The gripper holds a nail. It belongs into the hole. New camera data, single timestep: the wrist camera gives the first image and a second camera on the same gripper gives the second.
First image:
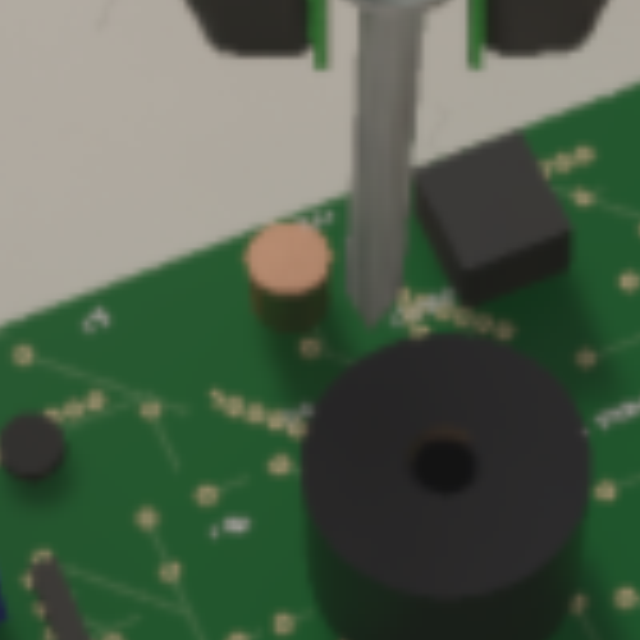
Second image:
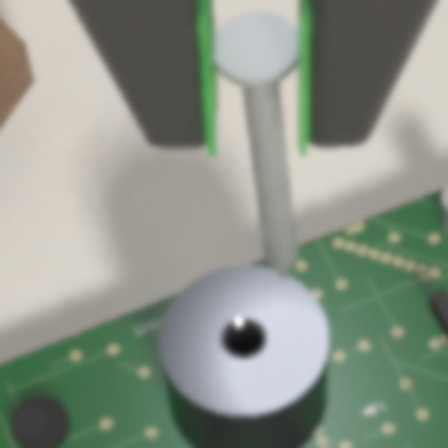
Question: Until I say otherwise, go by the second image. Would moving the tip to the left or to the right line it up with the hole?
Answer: left
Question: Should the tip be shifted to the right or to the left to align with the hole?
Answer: left
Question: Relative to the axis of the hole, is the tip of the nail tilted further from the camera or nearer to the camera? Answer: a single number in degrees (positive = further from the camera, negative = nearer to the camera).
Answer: 0
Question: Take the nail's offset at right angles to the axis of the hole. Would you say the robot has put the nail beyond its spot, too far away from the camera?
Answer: No
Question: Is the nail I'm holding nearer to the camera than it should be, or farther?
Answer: It's nearer than it should be.
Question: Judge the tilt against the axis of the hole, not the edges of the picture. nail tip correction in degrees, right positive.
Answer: -2
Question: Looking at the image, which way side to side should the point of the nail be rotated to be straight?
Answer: Left
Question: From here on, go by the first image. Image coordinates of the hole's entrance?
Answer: (445, 462)
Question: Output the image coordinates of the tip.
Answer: (370, 324)
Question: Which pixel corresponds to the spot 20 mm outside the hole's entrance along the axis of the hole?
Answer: (449, 313)
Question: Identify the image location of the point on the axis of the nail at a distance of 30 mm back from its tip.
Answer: (389, 53)
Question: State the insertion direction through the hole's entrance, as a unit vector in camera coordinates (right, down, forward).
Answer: [0.01, 0.51, 0.86]
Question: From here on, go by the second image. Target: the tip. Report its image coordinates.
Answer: (283, 276)
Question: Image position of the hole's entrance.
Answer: (243, 338)
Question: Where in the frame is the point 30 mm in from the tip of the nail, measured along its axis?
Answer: (263, 111)
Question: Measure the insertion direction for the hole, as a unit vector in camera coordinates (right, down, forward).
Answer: [0.04, 0.52, 0.86]
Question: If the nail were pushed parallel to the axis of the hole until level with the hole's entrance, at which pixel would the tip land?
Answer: (286, 348)
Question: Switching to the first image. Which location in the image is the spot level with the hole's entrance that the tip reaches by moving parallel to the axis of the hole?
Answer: (373, 444)
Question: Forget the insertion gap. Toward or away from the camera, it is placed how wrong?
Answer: Too far away from the camera
